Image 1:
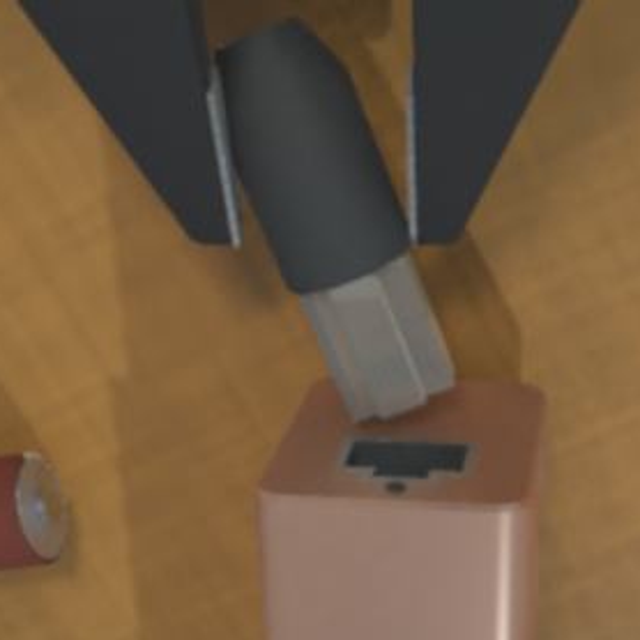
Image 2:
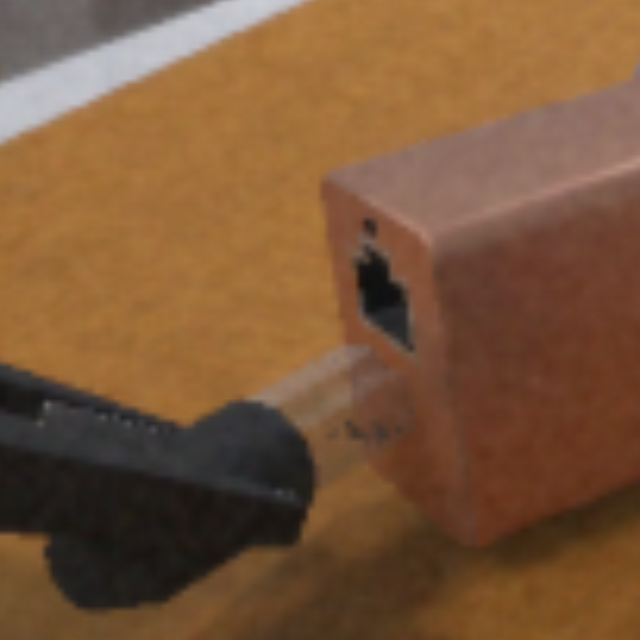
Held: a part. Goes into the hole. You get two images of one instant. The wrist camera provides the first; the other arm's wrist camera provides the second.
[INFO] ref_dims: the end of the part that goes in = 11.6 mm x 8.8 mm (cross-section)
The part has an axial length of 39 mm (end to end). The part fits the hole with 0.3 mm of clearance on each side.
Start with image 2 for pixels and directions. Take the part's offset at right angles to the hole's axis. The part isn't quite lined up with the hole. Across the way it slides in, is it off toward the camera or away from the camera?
away

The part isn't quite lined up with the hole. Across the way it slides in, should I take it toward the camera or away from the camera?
toward

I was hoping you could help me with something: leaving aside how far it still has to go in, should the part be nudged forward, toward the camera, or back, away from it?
forward

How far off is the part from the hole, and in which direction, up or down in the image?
8.6 mm down

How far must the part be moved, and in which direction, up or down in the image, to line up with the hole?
8.6 mm up

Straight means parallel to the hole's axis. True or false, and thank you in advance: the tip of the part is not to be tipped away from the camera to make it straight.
True

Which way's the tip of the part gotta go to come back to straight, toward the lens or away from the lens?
Toward

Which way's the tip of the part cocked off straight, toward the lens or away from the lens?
Away

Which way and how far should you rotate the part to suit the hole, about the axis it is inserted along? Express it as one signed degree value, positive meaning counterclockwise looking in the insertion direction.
-6.3°

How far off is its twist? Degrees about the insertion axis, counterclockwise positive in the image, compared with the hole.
+6.3

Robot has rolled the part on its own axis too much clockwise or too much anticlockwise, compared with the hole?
anticlockwise

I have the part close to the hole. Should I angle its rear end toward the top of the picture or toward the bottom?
Top
